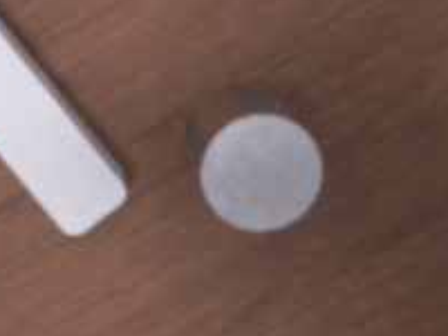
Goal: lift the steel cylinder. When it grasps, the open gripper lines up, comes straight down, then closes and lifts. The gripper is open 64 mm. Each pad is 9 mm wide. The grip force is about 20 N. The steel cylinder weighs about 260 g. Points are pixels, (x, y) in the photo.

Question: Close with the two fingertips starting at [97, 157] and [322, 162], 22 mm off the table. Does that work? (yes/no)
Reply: yes
